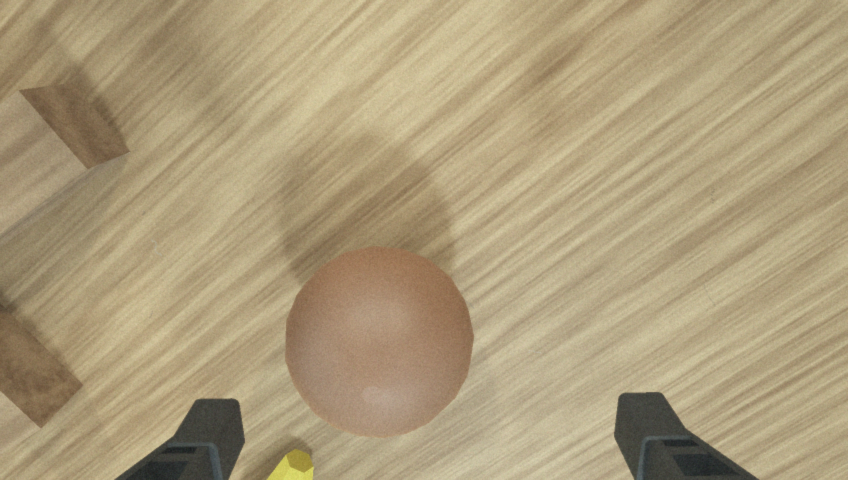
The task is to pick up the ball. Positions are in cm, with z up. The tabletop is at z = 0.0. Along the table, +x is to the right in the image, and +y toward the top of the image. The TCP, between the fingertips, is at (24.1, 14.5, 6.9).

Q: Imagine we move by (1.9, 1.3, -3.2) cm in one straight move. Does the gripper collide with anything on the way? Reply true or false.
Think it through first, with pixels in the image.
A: Path of the gripper's tip: (428, 418) to (499, 301)
Height above the table: 6.9 cm to 3.7 cm
After 2.6 cm, a finger hits the ball at (314, 357).
Answer: true
